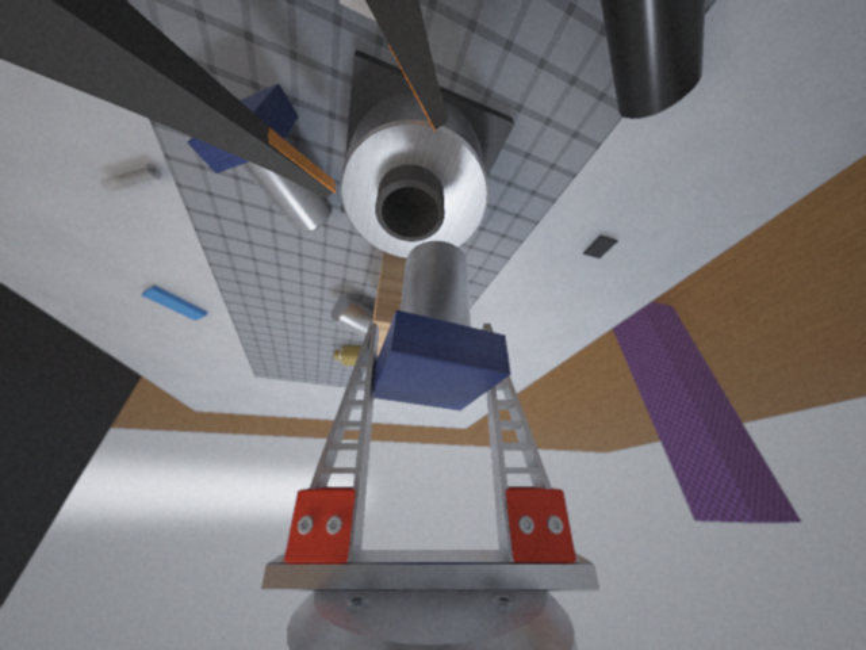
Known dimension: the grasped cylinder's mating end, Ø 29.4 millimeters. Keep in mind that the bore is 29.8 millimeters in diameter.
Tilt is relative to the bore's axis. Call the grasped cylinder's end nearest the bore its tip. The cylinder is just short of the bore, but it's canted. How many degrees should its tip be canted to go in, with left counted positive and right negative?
+2°
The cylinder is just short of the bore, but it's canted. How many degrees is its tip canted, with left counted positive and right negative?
-2°
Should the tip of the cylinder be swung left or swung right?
It should be swung left.
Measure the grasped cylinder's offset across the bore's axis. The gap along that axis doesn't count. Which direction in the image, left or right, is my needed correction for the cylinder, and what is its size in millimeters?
Left, 13.6 mm
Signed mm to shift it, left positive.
13.6 mm
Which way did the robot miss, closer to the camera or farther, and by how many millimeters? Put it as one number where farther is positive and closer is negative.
+6.1 mm
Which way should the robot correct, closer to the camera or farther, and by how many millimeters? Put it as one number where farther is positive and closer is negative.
-6.1 mm
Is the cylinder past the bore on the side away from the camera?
Yes
